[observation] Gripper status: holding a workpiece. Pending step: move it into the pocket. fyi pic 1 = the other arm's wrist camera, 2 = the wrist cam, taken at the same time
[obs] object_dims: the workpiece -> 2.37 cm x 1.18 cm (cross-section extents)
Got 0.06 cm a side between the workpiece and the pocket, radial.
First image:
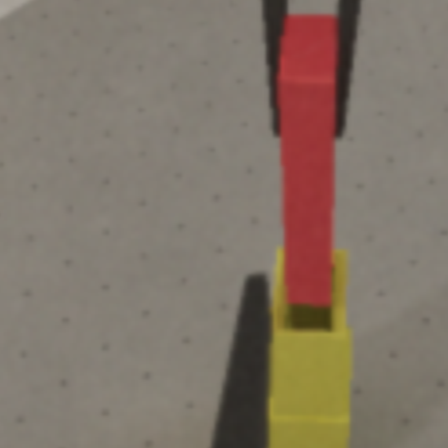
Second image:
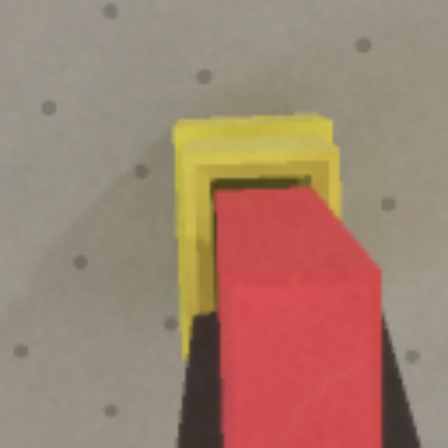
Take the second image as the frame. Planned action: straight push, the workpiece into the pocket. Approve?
Yes. It's lined up and straight, so push it straight in.
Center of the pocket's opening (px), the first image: [310, 291]
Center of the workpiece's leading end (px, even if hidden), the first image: [310, 273]
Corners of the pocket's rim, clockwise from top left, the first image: [288, 257], [335, 258], [332, 326], [283, 325]
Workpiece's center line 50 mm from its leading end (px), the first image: [309, 130]
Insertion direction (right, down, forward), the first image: [0.01, 0.63, 0.78]
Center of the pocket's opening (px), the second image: [263, 276]
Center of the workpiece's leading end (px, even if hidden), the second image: [265, 284]
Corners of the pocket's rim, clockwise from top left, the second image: [210, 180], [313, 176], [316, 369], [216, 372]
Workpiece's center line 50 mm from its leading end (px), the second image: [286, 366]
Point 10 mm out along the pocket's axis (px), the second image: [266, 287]
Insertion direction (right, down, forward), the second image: [0.05, -0.22, 0.97]
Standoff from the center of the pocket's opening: 7.4 mm
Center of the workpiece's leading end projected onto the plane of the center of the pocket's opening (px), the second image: [263, 276]
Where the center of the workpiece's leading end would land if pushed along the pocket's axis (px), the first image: [310, 291]
